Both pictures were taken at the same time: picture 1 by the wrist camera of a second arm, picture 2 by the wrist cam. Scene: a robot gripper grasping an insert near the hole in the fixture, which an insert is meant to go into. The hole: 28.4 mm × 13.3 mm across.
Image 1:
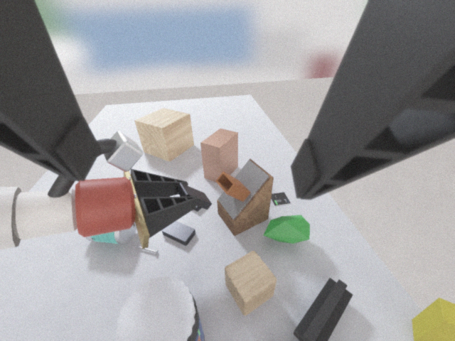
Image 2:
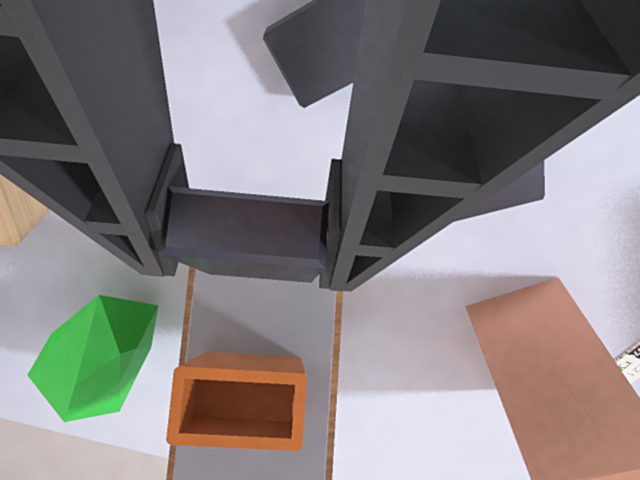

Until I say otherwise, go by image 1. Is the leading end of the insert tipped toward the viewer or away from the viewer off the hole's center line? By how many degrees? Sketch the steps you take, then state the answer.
Leading end at [206, 201]
30 mm back along its center line: [191, 195]
If it were straight, that would be at [191, 195]
The difference has a component of 0.0 px toward the viewer
At about 0.47 px/mm, that's 0.0 / 0.47 = 0.0 mm
Its tail end leans asin(0.0 / 30) = 0° that way
Final answer: 0°

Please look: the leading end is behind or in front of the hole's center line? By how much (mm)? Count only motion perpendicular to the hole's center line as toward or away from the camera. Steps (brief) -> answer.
Image 1: leading end at [206, 201], hole at [225, 182]
Image 2: leading end at [263, 258], hole at [237, 408]
Let g be the gap along the axis, d the offset away from image 1's camera, and s the offset downward in image 1
s ≈ 35.3 mm
In image 1 it looks 10.7 mm out along the axis: 0.71 g + 0.71 d - 0.06 s = 10.7
In image 2 it looks -35.3 mm out along the axis: 0.23 g - 0.66 d - 0.72 s = -35.3
Solving: g = 2.3 mm, d = 15.8 mm
Final answer: behind, 15.8 mm

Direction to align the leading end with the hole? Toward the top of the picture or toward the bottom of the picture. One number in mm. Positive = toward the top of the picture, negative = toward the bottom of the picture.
35.3

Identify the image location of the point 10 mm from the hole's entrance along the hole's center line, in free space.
[220, 179]

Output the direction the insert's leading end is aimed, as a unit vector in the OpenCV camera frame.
[0.62, 0.37, 0.70]

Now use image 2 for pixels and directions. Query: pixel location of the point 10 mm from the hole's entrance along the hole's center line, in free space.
[232, 418]

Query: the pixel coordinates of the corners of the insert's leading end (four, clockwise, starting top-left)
[219, 237], [309, 245], [306, 278], [215, 270]

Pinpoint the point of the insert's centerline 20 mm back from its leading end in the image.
[257, 248]

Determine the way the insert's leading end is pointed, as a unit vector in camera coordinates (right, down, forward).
[-0.07, 0.14, 0.99]

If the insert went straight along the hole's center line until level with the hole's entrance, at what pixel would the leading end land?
[263, 258]

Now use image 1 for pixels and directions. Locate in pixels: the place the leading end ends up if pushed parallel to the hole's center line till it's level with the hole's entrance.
[207, 201]
